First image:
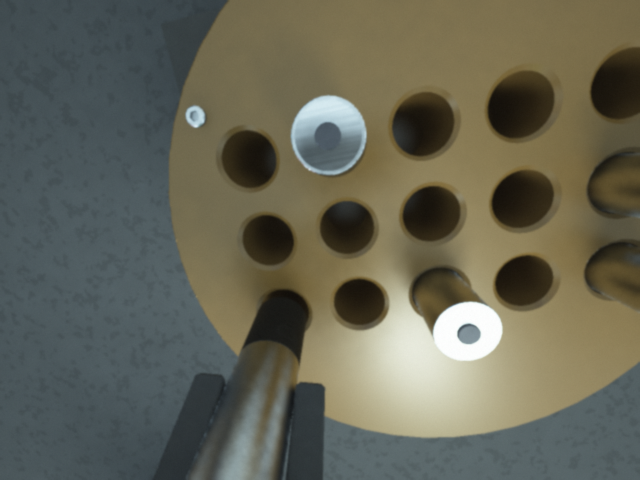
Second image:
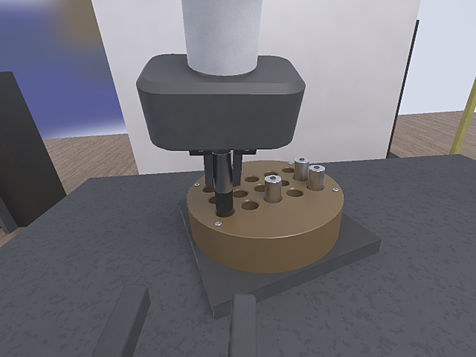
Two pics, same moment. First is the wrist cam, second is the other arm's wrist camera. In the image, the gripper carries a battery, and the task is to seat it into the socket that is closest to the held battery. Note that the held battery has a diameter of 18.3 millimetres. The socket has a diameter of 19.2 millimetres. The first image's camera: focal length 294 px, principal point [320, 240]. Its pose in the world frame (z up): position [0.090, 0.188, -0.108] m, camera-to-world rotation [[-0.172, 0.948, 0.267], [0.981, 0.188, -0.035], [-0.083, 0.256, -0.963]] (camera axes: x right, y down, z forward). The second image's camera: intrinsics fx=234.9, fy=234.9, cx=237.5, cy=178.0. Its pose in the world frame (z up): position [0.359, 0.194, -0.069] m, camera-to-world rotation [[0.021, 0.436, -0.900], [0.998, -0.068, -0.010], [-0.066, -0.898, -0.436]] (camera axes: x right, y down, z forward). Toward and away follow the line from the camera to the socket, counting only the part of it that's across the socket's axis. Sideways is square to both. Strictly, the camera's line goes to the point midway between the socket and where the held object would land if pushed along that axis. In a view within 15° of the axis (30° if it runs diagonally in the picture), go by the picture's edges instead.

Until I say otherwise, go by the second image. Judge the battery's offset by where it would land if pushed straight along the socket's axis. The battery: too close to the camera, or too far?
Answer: Too far
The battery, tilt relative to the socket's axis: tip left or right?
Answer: left
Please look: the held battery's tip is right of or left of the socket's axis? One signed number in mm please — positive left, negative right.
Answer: -0.1
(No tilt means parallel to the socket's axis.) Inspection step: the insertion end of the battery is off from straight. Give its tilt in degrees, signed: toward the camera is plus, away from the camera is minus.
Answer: -5°
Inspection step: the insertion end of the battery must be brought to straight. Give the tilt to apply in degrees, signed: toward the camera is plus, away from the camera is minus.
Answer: 5°
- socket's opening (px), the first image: [284, 313]
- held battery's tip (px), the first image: [281, 318]
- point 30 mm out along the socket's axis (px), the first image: [262, 366]
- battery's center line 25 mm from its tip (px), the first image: [267, 369]
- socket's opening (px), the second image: [224, 211]
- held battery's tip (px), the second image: [224, 207]
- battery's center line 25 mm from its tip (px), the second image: [223, 187]
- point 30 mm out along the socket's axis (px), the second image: [222, 186]
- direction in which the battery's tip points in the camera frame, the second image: [0.01, 0.86, 0.51]
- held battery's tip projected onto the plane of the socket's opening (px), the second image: [224, 210]
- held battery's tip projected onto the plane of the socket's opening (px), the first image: [284, 311]
